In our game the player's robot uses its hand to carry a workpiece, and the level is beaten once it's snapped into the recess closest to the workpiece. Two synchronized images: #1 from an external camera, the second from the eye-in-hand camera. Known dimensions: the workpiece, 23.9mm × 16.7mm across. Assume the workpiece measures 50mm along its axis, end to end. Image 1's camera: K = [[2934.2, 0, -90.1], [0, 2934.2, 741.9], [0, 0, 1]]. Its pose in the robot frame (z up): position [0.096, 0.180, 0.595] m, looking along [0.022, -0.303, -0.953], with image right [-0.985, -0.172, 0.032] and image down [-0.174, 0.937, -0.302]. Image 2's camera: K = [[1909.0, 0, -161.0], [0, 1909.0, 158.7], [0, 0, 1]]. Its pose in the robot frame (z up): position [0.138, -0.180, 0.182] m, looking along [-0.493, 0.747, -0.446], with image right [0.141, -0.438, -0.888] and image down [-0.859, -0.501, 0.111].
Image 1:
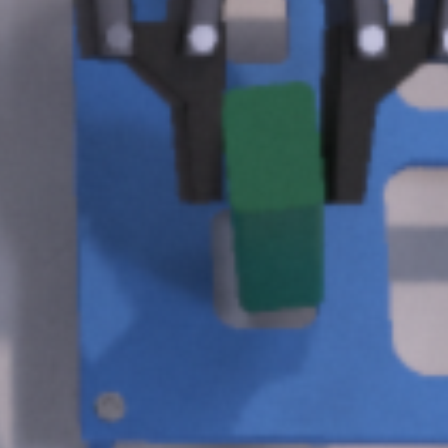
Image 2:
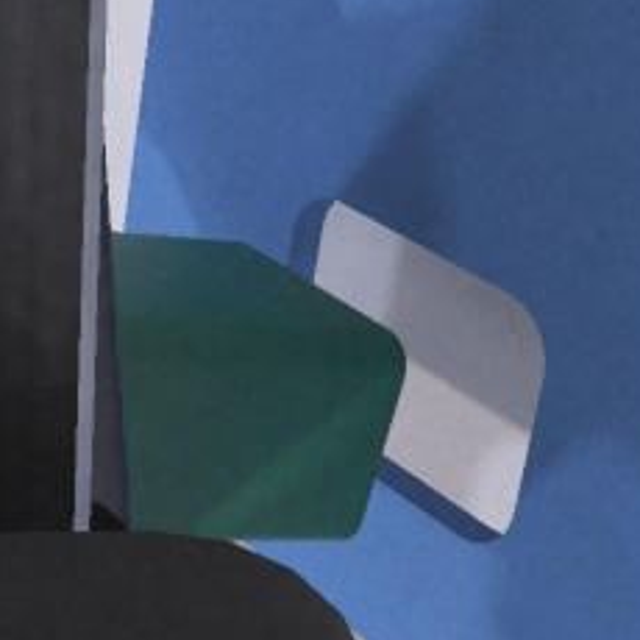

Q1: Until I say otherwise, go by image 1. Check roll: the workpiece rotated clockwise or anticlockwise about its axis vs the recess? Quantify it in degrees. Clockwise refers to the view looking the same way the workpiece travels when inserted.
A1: anticlockwise, 3 deg

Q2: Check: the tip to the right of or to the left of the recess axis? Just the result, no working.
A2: right

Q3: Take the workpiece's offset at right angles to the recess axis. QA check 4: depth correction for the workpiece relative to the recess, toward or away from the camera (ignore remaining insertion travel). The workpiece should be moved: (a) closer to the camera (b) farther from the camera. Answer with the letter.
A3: b

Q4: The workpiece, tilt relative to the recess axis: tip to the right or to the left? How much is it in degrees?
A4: right, 8 deg

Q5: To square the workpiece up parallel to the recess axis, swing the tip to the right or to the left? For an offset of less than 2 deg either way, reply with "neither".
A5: left

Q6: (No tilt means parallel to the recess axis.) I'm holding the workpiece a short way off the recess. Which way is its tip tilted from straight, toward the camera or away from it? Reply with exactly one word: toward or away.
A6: away

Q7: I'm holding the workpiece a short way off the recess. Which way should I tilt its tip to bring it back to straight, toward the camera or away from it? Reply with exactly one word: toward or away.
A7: toward
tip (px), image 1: [277, 252]
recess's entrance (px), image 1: [264, 263]
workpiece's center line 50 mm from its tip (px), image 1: [272, 147]
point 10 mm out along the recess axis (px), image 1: [272, 240]
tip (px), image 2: [288, 384]
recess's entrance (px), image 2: [396, 363]
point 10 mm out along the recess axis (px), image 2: [297, 384]
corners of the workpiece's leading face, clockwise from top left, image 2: [229, 232], [417, 344], [354, 555], [180, 418]
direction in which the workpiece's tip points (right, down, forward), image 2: [0.90, 0.08, 0.42]
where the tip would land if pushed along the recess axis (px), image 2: [376, 366]
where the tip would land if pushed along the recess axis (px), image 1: [270, 273]

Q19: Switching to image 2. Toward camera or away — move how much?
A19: 2.3 mm toward the camera.

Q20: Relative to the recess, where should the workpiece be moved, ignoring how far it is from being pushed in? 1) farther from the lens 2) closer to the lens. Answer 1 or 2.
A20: 2
